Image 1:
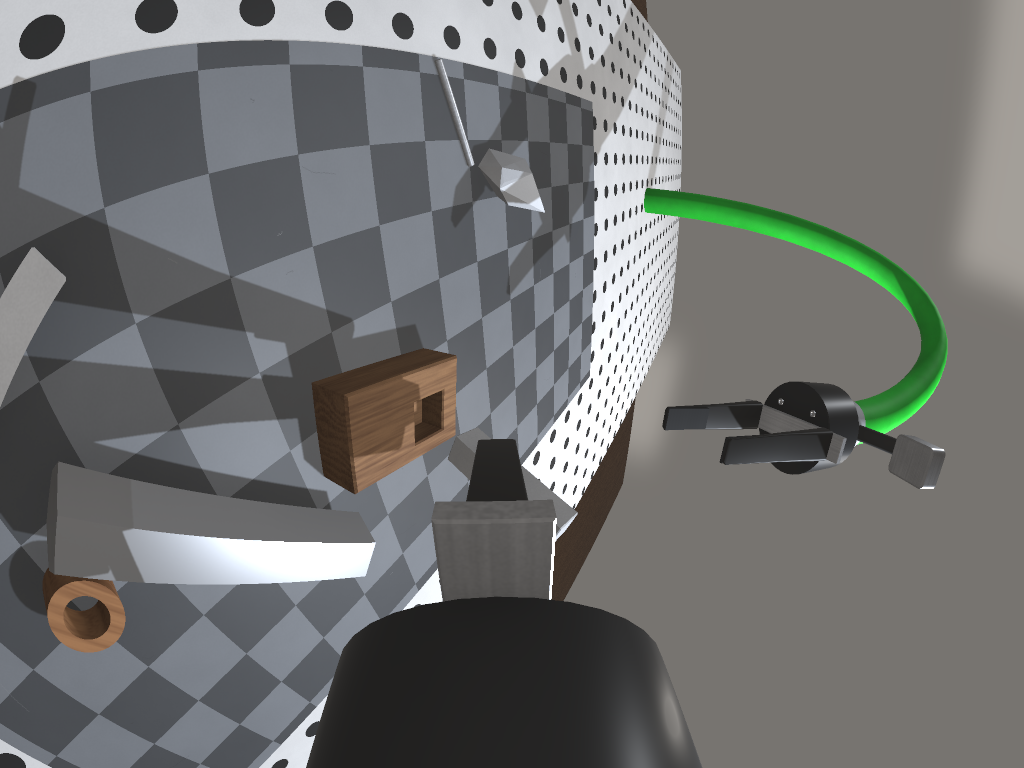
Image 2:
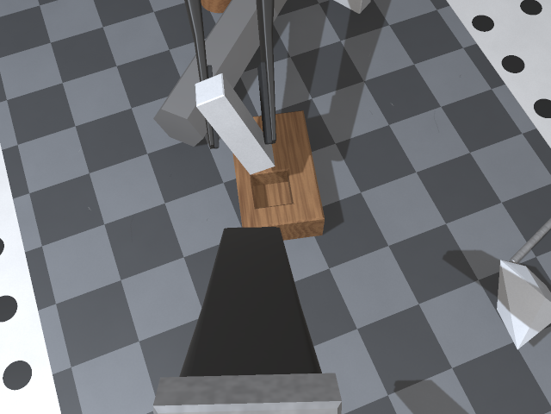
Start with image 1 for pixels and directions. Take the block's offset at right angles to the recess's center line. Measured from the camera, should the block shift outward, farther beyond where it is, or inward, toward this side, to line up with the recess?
Outward
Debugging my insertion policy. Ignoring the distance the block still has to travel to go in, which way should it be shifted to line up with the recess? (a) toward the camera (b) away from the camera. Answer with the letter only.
b
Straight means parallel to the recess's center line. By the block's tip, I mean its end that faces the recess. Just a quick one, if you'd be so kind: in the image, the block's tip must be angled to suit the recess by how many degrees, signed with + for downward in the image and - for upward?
+21.5°
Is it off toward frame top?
No
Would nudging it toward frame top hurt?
No
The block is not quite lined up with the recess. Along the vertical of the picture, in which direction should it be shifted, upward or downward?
Upward
